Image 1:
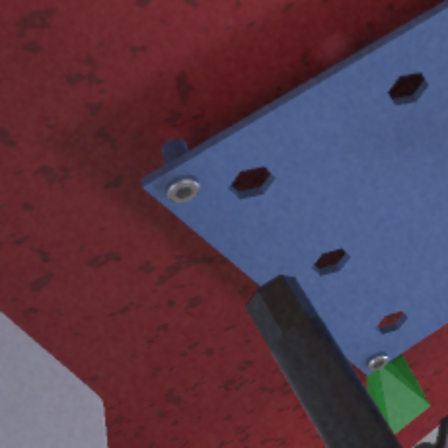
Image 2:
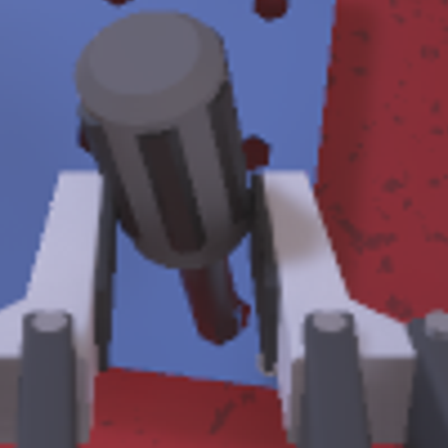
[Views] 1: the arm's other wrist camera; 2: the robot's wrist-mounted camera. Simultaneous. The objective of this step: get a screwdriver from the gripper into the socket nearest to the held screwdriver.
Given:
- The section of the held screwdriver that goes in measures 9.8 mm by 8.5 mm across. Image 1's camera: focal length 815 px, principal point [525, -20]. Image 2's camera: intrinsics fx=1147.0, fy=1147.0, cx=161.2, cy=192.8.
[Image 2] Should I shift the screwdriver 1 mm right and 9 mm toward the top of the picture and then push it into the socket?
Not yet. Tilt the screwdriver's tail end 5° right and 19° toward the bottom of the picture, pivoting on its tip. Twist it 8° clockwise, as seen from its tail end. Then make that move, and guide it straight in.
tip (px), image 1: [268, 289]
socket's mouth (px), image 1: [252, 183]
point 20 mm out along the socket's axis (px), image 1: [273, 254]
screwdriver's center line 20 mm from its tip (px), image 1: [326, 383]
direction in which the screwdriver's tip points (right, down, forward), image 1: [-0.63, -0.65, 0.43]
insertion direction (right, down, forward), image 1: [-0.46, -0.54, 0.71]
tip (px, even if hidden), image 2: [220, 326]
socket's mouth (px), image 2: [231, 314]
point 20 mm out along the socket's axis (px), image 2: [228, 297]
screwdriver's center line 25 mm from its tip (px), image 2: [202, 262]
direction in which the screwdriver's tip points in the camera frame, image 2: [0.17, 0.57, 0.80]
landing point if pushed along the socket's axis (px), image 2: [225, 351]
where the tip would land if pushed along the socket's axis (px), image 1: [232, 161]
